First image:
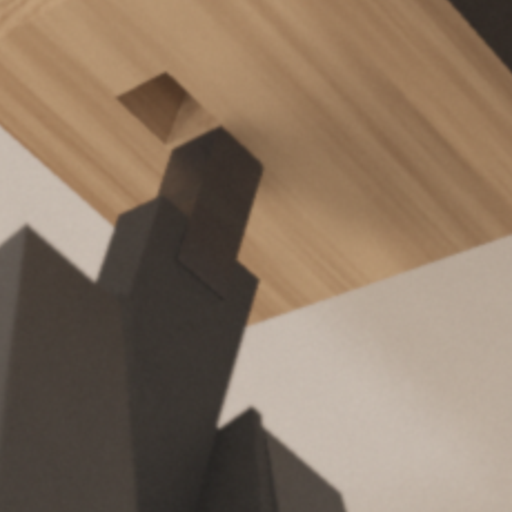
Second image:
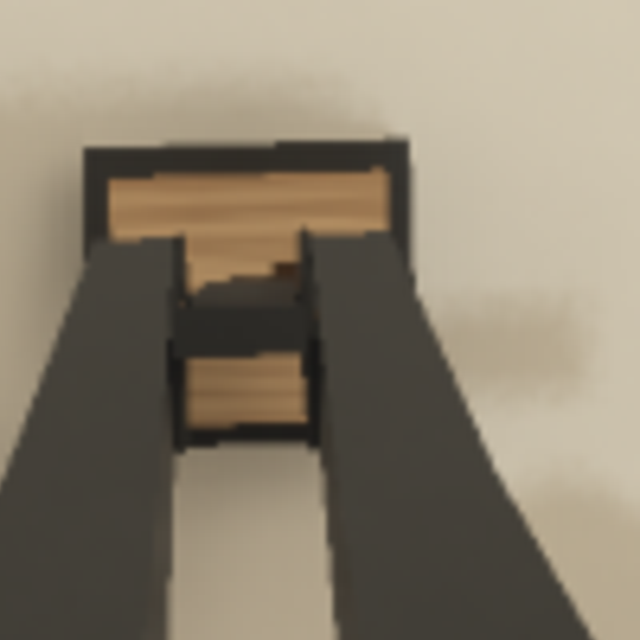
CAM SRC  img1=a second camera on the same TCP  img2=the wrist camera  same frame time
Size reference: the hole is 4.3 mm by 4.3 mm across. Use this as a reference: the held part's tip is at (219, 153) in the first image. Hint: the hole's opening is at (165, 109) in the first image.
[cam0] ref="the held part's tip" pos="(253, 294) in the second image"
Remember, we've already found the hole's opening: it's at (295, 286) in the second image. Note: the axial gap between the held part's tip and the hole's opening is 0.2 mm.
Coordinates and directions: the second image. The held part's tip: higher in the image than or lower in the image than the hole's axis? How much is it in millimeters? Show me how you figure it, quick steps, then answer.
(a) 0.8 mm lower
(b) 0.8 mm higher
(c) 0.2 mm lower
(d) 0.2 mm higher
Tip at (253, 294), hole at (295, 286)
Gap along the axis ≈ 0.2 mm
Pushed straight in, it lands at (253, 294)
Its miss has a component of 8.1 px toward the bottom of the picture
Scale that way ≈ 10.66 px/mm
Offset = 8.1 / 10.66 = 0.8 mm
So: a

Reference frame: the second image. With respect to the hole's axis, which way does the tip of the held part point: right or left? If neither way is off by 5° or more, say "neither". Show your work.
Tip at (253, 294)
30 mm back along its center line: (243, 321)
If it were straight, that would be at (255, 314)
The difference has a component of 12.4 px left
At about 13.02 px/mm, that's 12.4 / 13.02 = 1.0 mm
Its tail end leans asin(1.0 / 30) = 2° that way, so its tip points right
So: neither

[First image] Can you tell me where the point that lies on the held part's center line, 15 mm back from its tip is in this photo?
(152, 364)

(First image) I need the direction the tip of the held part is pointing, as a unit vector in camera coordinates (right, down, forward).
[0.26, -0.83, 0.49]

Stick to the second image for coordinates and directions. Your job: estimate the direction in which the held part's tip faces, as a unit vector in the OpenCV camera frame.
[0.06, 0.06, 1.00]

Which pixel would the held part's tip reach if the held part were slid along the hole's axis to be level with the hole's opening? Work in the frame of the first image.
(220, 150)

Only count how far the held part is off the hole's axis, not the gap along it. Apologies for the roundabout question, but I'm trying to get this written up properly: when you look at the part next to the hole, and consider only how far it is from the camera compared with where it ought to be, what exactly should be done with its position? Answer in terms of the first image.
Move it closer to the camera

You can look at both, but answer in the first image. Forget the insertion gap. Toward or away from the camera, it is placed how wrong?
Too far away from the camera

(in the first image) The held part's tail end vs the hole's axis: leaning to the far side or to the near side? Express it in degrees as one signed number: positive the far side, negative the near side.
0
